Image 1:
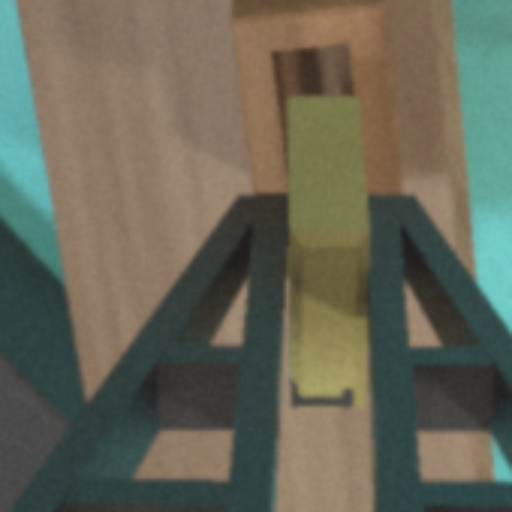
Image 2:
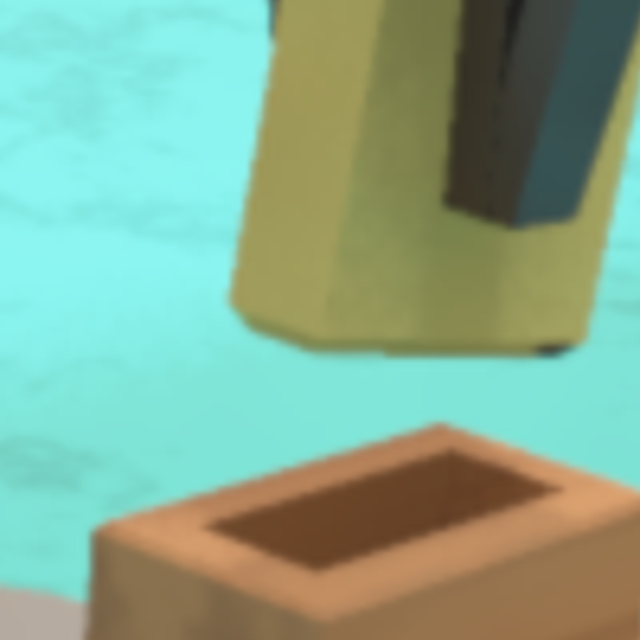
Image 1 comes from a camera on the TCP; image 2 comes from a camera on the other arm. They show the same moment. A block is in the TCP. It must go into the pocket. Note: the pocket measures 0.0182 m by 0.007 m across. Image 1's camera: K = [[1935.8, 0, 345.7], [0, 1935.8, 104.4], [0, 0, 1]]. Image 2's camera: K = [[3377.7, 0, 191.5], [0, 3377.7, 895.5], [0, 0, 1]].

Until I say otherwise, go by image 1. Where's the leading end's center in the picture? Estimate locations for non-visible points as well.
(322, 176)

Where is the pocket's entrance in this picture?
(321, 141)

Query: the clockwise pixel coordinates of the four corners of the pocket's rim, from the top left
(270, 51), (349, 43), (369, 227), (294, 235)

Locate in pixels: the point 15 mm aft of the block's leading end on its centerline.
(326, 275)

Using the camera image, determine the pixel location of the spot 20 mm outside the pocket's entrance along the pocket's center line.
(319, 233)

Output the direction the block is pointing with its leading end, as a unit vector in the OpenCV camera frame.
[-0.03, -0.50, 0.86]

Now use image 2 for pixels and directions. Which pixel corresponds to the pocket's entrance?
(387, 507)

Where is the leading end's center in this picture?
(406, 346)

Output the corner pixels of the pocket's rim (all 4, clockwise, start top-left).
(196, 526), (451, 448), (567, 489), (315, 573)

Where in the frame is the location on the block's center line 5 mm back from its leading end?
(427, 235)

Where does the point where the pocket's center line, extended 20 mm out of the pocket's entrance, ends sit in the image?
(433, 70)

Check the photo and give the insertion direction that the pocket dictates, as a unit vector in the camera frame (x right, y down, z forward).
[-0.07, 0.89, 0.44]

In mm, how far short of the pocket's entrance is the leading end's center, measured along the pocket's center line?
7.6 mm

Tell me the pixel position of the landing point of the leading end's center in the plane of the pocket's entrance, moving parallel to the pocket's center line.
(389, 505)

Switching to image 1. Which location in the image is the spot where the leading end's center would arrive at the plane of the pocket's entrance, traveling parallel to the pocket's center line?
(322, 144)

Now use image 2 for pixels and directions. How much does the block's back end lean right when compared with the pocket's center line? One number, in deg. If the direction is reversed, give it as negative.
+5

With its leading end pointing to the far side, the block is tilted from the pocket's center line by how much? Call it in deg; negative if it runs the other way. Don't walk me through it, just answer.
-8

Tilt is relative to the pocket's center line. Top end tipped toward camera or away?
away

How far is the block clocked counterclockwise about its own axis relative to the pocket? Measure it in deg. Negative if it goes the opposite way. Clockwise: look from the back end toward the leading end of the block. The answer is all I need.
-7
